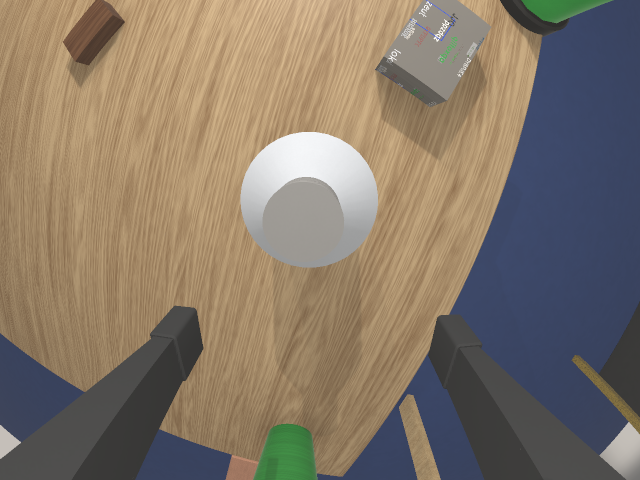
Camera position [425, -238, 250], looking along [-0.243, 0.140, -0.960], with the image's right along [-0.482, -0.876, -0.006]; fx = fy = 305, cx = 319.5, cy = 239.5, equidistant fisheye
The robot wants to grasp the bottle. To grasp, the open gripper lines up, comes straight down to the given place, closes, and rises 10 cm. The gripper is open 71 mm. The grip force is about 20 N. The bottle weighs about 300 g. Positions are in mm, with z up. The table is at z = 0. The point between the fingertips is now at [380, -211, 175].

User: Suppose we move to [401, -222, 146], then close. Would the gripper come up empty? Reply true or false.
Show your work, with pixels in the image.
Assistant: Open fingertips: [218, 232] and [413, 238]
Their height above the table: 146 mm
Way in: clear.
The fingers overlap it by 3 mm from their tips.
Width at the pads: 27 mm
Once gripped, the pads press on it head-on.
Weight: about 300 g
Center of mass: [311, 190], 5 mm horizontally from the middle of where it's gripped
The pads can hold that.
Answer: false
